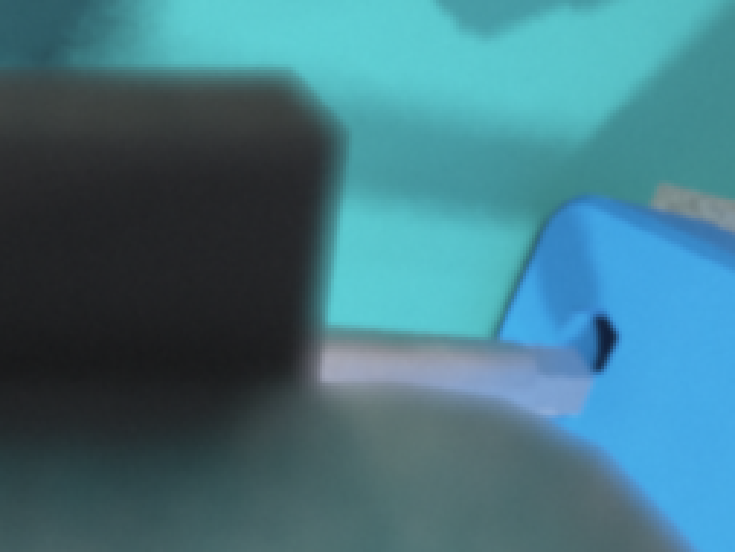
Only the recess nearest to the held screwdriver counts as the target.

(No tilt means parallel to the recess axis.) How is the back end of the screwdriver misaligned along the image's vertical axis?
Tilted down
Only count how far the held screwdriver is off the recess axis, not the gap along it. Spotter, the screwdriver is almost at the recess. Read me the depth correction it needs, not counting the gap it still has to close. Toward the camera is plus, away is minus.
-2.3 mm
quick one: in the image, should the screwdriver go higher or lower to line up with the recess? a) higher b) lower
a
